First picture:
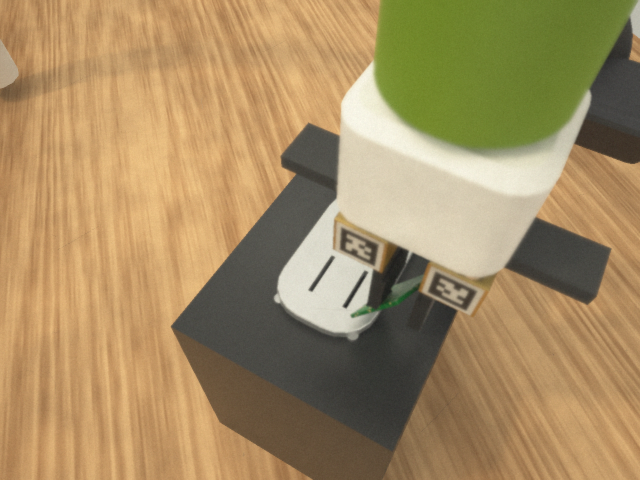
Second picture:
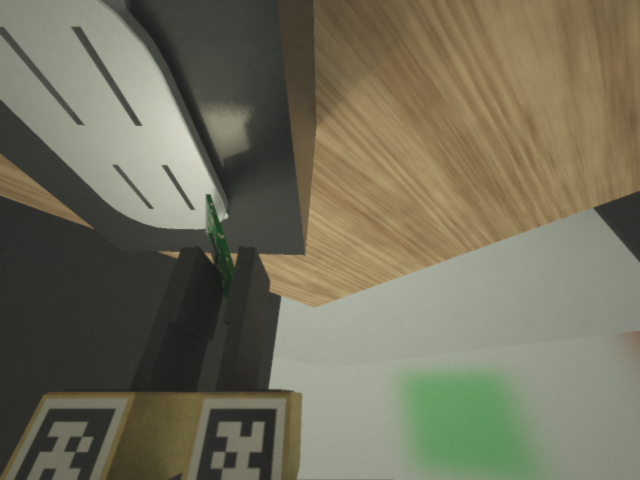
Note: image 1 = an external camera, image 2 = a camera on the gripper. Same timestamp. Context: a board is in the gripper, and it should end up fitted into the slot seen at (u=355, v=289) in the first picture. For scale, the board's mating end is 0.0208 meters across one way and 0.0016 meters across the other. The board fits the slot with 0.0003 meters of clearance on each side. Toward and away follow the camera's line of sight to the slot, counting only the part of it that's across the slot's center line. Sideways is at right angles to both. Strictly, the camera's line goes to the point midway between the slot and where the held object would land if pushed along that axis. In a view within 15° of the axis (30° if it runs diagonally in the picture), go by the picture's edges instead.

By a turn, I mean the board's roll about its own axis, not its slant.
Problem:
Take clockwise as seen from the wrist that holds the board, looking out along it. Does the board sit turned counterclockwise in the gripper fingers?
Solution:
no
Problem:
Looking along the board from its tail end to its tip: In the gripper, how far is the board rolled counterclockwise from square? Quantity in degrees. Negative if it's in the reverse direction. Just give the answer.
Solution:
-23
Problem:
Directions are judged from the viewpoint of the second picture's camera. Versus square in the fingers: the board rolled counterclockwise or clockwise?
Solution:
clockwise
